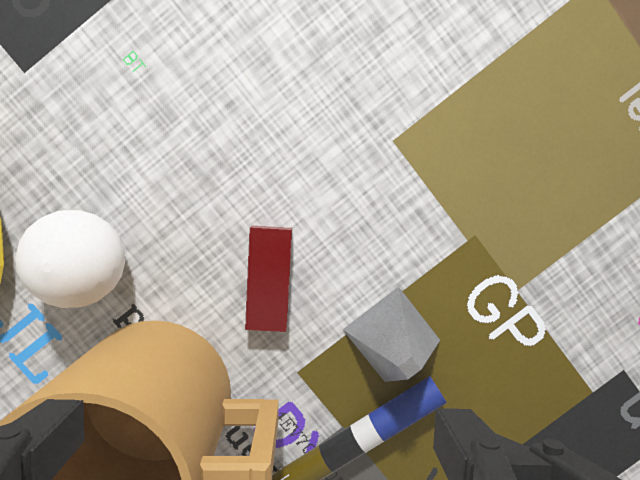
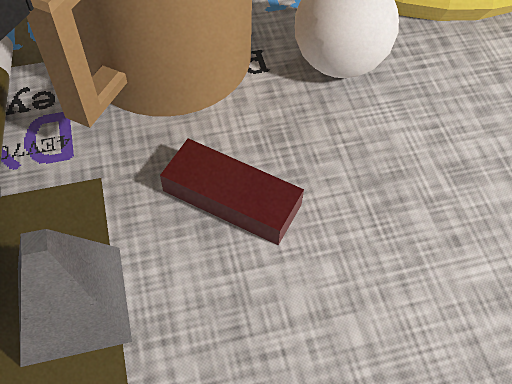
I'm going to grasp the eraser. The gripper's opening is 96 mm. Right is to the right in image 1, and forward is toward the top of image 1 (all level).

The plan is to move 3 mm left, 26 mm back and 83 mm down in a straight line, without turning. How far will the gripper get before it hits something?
About 46 mm
